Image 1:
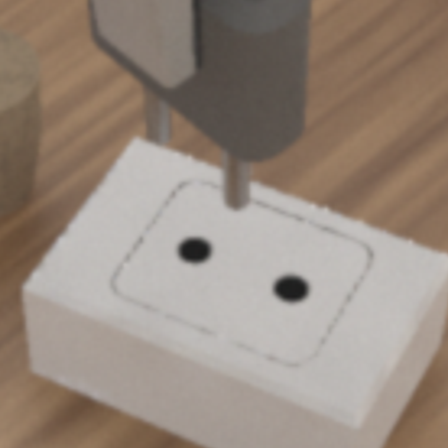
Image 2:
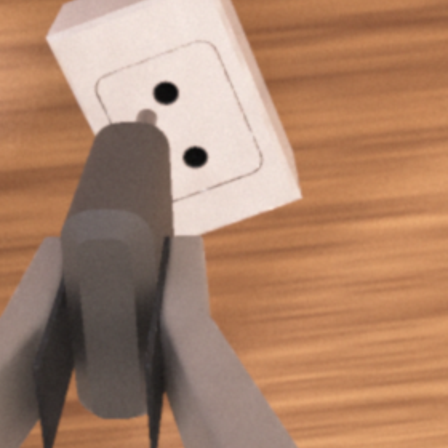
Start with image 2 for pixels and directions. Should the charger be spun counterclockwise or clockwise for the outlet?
Counterclockwise
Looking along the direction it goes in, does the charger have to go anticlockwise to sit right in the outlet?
Yes
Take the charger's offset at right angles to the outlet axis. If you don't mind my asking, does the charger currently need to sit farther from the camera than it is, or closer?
farther
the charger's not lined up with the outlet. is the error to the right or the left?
to the left
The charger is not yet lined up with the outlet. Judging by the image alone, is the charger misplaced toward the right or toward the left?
Toward the left
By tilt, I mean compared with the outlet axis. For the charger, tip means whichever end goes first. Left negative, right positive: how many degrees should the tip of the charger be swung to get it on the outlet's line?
-3°
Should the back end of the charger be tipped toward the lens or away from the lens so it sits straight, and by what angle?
Toward the lens, 2°
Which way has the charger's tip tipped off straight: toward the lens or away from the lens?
Toward the lens, by 2°.
